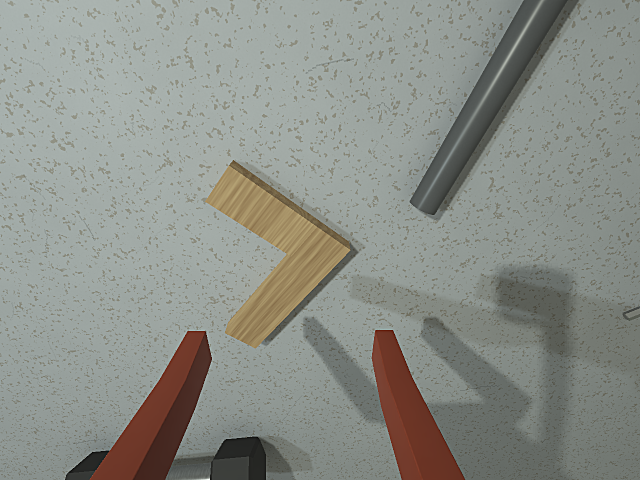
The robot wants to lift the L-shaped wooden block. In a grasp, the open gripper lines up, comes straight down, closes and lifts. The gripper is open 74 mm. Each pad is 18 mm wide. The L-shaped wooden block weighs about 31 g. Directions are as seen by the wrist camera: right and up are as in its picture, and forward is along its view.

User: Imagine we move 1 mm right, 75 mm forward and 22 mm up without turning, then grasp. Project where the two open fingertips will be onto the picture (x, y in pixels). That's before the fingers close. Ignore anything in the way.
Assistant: (248, 277) and (356, 277)

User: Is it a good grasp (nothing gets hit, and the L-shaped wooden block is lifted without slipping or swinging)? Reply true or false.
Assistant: true
